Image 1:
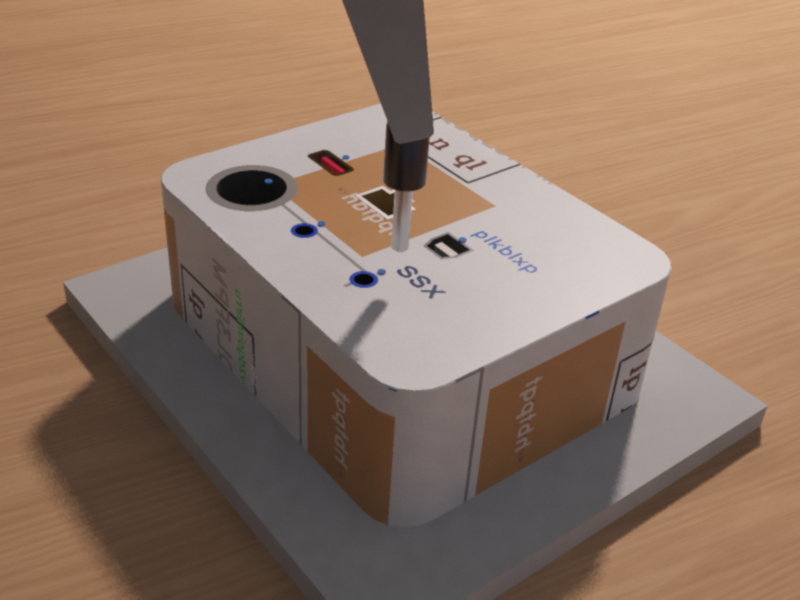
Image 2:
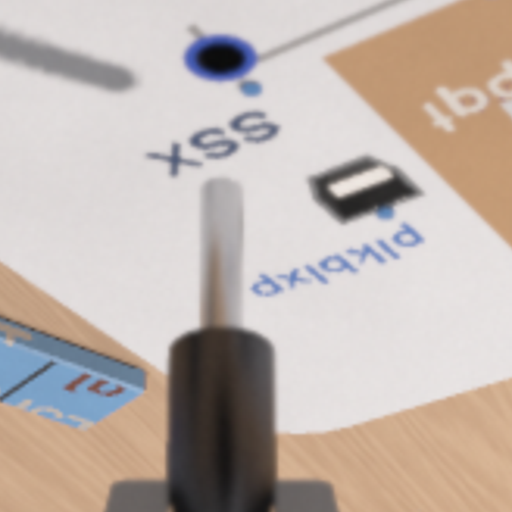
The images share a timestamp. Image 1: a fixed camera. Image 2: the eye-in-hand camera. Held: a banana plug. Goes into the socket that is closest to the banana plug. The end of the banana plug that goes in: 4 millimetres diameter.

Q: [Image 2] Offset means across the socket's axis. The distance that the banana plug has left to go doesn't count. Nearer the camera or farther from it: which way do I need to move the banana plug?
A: Nearer the camera.
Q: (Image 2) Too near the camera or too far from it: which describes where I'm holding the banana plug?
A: Too far from it.
